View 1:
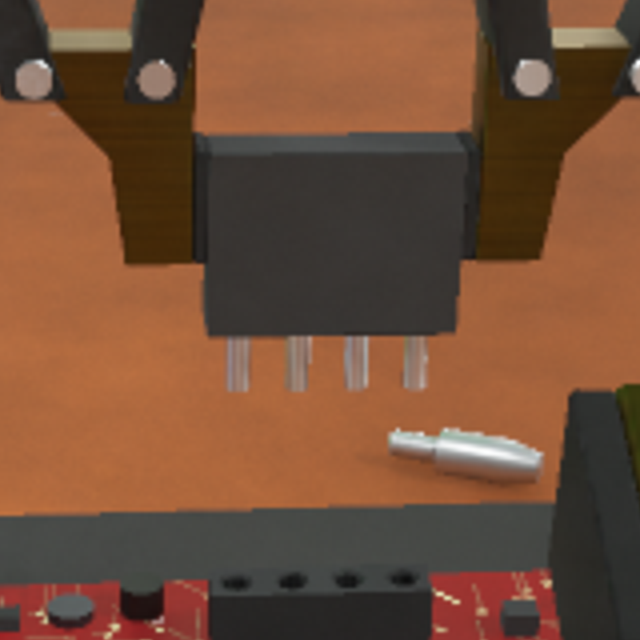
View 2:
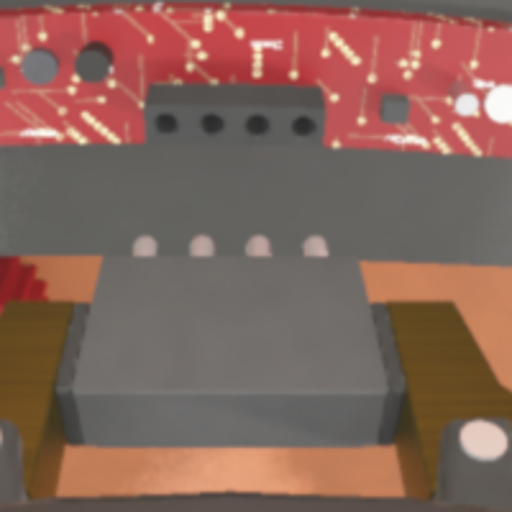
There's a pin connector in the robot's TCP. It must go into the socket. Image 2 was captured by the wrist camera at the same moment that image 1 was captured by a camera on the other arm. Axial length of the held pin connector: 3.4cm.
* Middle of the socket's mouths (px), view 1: (319, 579)
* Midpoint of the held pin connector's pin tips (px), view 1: (325, 386)
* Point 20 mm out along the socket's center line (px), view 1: (323, 455)
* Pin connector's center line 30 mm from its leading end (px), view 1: (334, 173)
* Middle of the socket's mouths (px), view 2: (234, 125)
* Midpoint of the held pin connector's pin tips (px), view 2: (230, 245)
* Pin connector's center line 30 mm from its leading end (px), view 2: (230, 395)
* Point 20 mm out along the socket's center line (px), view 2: (233, 184)
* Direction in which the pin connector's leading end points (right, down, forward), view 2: [0.00, -0.64, 0.77]
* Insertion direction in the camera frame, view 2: [0.02, -0.67, 0.74]
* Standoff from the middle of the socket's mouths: 32.0 mm
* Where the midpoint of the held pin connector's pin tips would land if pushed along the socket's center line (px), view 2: (233, 140)
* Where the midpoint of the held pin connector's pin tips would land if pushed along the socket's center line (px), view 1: (320, 589)

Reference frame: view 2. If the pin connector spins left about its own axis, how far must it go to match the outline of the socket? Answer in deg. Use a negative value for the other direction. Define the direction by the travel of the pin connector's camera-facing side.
-1

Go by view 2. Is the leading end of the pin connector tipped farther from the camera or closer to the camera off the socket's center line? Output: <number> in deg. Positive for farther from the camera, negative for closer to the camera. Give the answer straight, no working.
2

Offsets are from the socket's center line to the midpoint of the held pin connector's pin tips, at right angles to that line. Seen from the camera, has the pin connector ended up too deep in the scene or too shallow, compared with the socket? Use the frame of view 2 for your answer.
Too deep

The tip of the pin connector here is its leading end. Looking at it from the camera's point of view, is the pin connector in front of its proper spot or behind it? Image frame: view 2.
behind
